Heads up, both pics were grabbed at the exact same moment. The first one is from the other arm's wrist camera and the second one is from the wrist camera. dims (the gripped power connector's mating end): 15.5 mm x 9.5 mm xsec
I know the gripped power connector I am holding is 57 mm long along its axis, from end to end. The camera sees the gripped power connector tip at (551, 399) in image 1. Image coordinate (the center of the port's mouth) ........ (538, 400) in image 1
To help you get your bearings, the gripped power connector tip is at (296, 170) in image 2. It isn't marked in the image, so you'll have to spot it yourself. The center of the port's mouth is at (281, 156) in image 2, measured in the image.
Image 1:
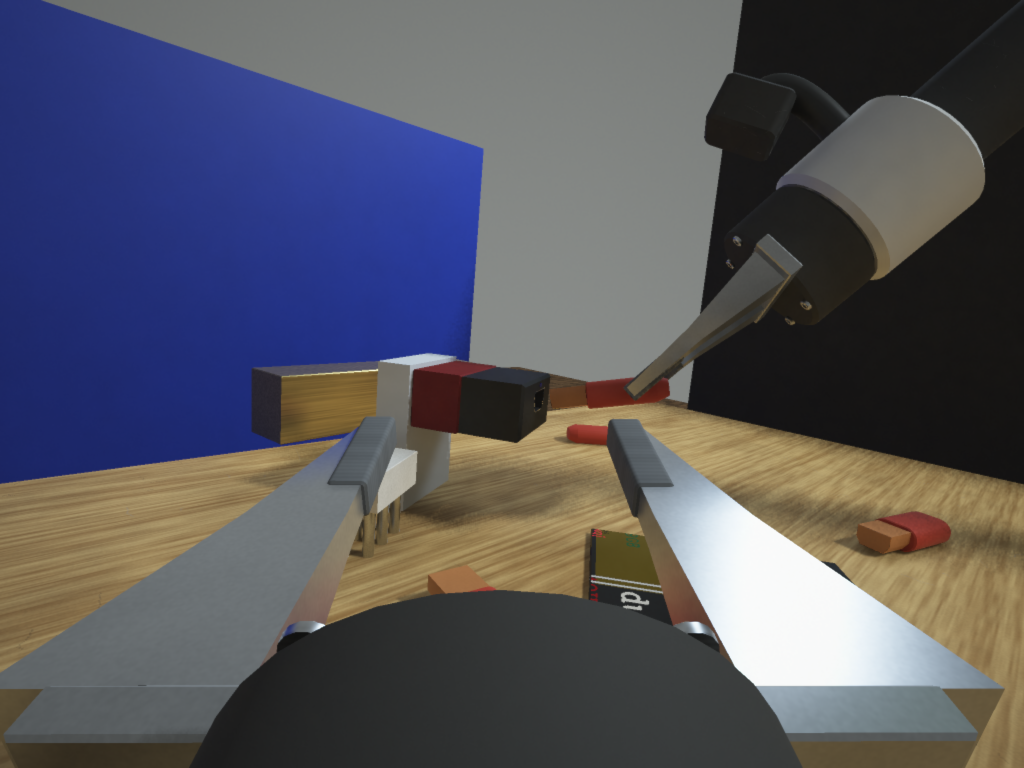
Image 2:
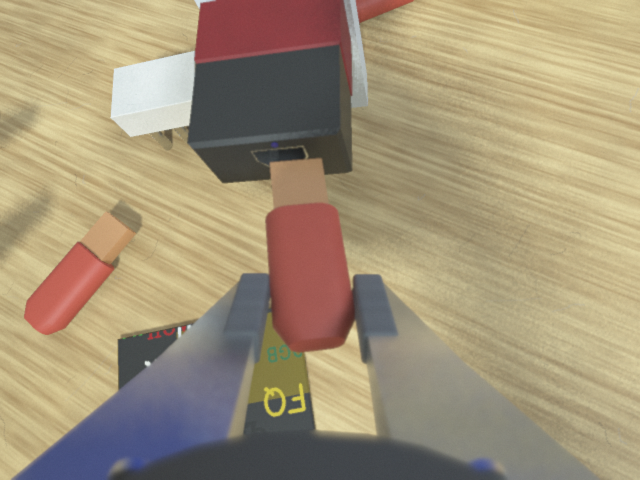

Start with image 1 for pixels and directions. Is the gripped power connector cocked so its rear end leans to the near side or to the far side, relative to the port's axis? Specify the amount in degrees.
Far side, 7 degrees
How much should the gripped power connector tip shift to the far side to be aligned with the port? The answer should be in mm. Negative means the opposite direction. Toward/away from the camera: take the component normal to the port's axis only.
-4.8
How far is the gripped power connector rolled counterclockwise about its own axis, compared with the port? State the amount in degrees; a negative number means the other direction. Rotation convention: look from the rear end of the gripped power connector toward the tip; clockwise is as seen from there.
-12
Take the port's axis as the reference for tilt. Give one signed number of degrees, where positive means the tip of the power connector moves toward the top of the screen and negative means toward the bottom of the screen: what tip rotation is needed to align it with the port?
14
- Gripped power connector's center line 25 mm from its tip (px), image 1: (602, 394)
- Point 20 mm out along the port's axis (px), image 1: (578, 405)
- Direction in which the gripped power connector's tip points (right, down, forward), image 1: [-0.98, 0.11, 0.17]
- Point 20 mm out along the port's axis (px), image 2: (279, 216)
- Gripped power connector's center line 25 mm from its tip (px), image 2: (304, 237)
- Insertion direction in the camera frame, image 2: [0.00, -0.94, 0.33]
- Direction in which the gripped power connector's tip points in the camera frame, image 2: [-0.12, -0.83, 0.54]
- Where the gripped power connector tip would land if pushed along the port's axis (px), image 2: (296, 155)
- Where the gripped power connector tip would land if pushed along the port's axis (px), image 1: (541, 398)
